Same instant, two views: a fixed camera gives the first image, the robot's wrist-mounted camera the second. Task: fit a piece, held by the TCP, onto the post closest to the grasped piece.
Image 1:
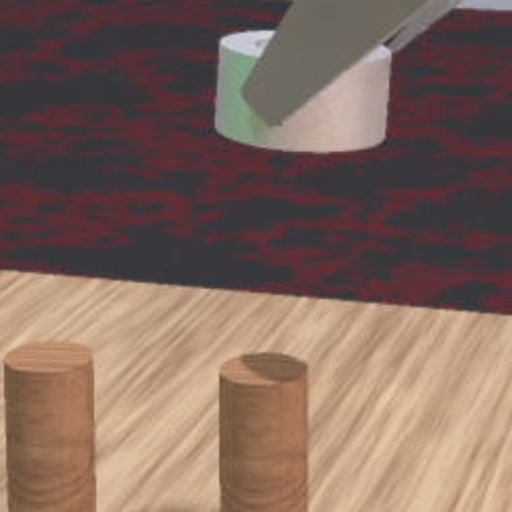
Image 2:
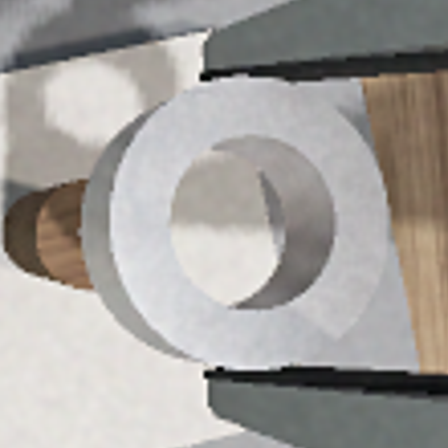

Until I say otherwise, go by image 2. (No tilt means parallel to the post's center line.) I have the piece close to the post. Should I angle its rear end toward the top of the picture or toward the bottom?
Bottom
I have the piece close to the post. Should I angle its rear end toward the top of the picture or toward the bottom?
Bottom
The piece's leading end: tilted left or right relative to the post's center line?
Left
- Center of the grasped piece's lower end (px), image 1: x=300, y=131
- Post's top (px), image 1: x=263, y=368
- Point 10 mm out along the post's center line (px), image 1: x=263, y=306
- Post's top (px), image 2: x=91, y=234
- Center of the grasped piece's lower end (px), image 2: x=210, y=228
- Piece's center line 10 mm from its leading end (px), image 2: x=243, y=224
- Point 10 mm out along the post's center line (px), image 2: x=104, y=235
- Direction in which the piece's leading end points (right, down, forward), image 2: [-0.16, 0.00, 0.99]
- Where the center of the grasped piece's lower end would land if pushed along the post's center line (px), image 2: x=137, y=228
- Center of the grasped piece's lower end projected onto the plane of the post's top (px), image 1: x=299, y=371
